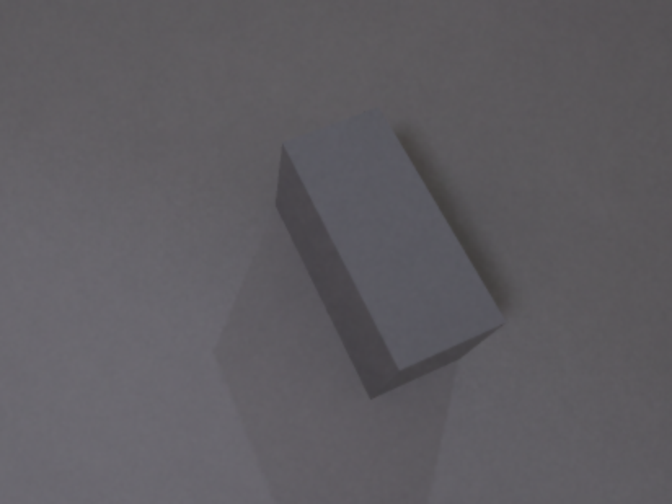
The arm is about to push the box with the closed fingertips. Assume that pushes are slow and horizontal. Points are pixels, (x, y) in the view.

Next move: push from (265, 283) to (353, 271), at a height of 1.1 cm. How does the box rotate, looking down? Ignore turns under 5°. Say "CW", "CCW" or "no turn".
no turn
